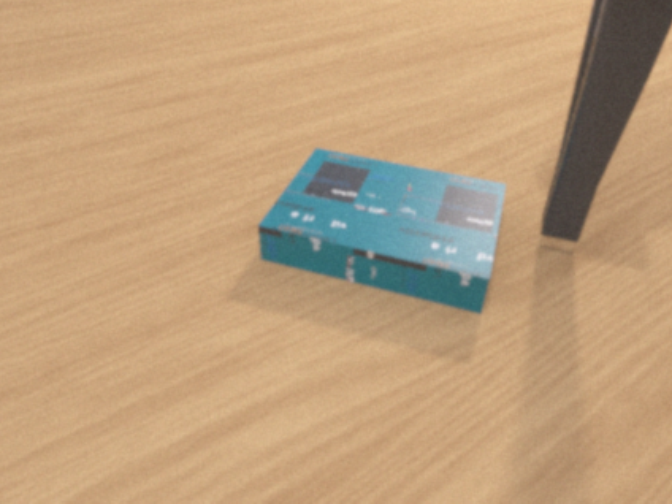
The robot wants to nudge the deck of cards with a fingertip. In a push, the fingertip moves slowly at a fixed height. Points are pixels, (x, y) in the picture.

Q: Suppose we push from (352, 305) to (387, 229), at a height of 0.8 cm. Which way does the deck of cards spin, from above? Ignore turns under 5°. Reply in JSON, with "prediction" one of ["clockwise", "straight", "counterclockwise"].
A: {"prediction": "straight"}
